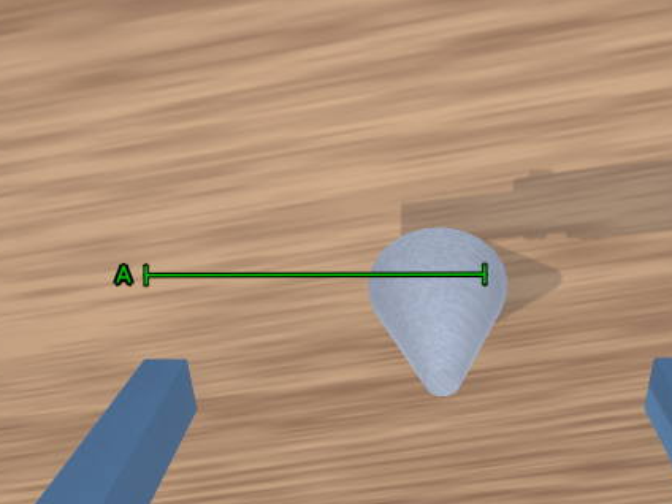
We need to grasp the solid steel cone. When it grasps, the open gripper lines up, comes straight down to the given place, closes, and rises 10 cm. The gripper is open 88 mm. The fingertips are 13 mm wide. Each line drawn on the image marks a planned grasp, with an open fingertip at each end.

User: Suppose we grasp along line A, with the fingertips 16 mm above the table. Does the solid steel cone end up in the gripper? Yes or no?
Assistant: No
